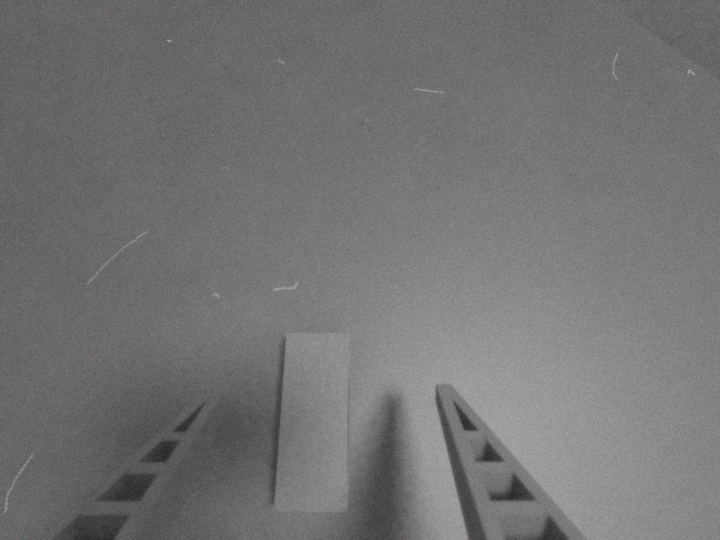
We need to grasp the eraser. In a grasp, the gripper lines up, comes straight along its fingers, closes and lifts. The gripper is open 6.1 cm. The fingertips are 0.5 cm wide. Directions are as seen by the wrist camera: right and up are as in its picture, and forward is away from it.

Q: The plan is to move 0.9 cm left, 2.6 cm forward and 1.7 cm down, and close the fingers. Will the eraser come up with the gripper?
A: Yes
